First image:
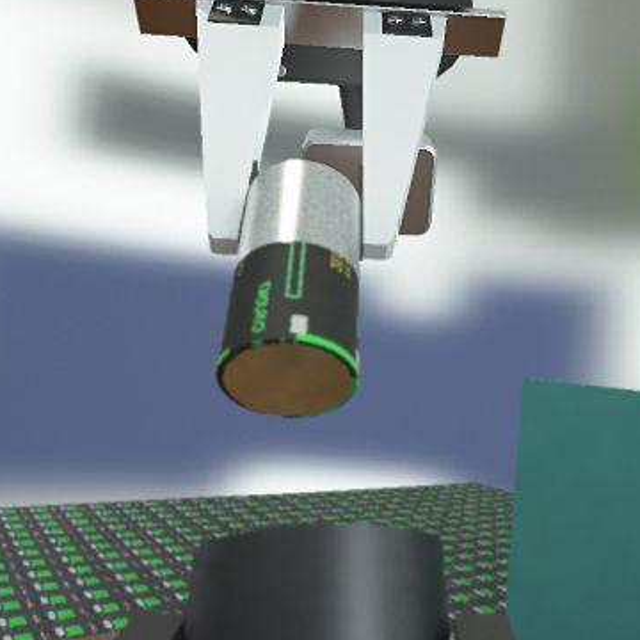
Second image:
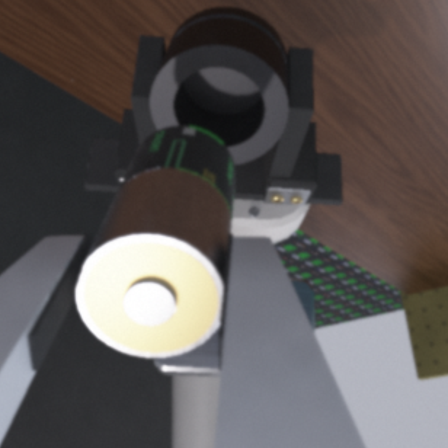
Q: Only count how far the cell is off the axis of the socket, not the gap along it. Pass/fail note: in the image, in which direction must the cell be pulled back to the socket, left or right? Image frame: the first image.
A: Right
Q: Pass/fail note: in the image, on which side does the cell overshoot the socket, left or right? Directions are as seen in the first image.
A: Left
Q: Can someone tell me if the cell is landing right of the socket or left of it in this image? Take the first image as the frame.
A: It's landing left of it.
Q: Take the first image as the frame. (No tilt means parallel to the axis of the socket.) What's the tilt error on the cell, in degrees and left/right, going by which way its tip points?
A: 2.3° left
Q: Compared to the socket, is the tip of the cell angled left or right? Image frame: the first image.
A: Left.
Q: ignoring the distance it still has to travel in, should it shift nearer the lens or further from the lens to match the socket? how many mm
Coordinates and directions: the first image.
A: further from the lens, 1.2 mm
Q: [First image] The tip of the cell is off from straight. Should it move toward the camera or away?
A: away
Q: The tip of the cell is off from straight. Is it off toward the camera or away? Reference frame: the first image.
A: toward
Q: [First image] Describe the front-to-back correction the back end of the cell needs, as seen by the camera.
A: Leaning toward the camera
